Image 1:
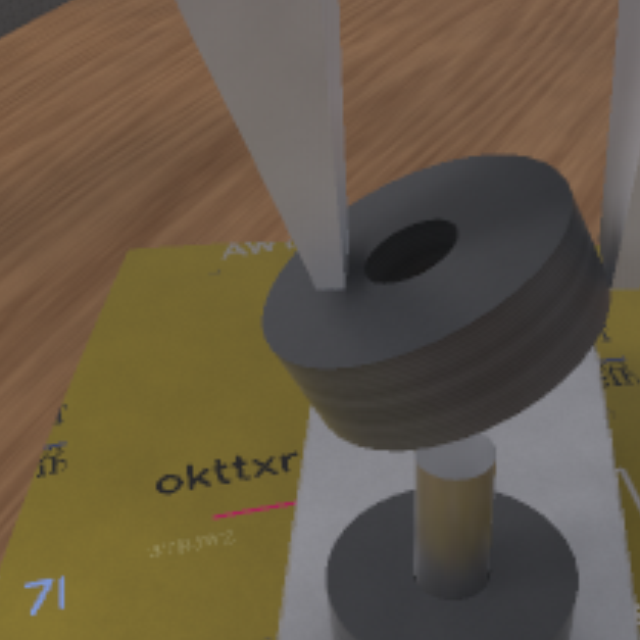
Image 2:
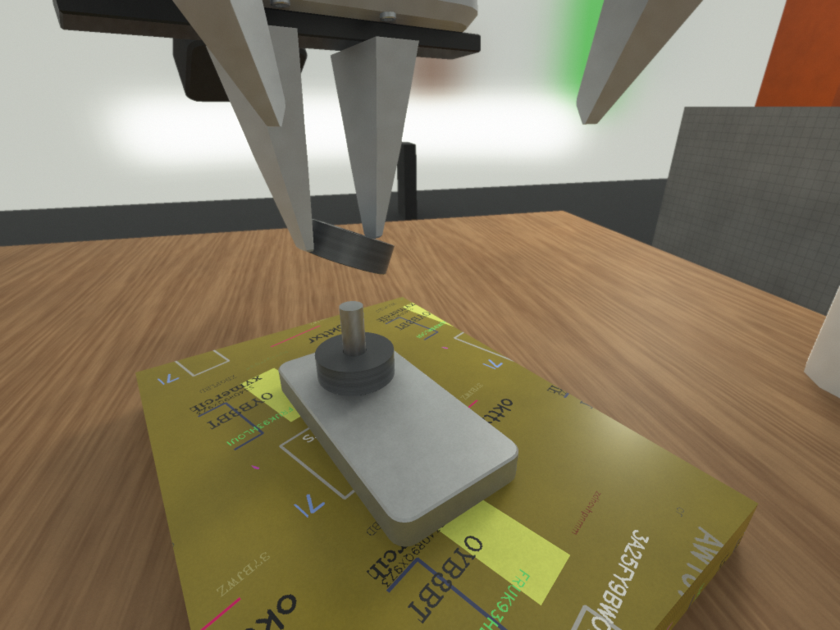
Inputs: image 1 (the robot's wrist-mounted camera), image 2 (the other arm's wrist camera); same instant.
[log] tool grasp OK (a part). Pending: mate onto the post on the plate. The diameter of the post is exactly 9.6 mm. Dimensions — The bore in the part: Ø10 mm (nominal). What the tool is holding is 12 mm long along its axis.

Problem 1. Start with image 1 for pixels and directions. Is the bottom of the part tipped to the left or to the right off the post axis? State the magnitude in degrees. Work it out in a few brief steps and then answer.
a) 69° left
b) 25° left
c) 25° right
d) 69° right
Bottom at (458, 335)
10 mm back along its center line: (417, 262)
If it were straight, that would be at (460, 253)
The difference has a component of 43.0 px to the left
At about 10.34 px/mm, that's 43.0 / 10.34 = 4.2 mm
Its back end leans asin(4.2 / 10) = 25° that way, so its bottom points to the right
So: c
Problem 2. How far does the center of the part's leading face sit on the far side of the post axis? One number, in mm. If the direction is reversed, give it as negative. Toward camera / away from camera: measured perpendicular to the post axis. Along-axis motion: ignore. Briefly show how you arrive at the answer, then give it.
Image 1: bottom at (458, 335), post at (455, 452)
Image 2: bottom at (344, 261), post at (351, 305)
Let g be the gap along the axis, d the offset away from image 1's camera, and s the offset to the right in image 1
s ≈ 0.0 mm
In image 1 it looks 12.3 mm out along the axis: 0.75 g + 0.66 d = 12.3
In image 2 it looks 17.3 mm out along the axis: 0.91 g - 0.37 d - 0.17 s = 17.3
Solving: g = 18.2 mm, d = -2.0 mm
So: -2.0
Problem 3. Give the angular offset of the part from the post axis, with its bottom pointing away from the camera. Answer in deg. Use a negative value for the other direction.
3
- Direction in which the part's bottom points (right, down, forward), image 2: [-0.31, 0.94, 0.15]
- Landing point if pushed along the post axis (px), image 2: (348, 304)
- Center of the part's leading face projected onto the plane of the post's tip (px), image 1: (455, 464)
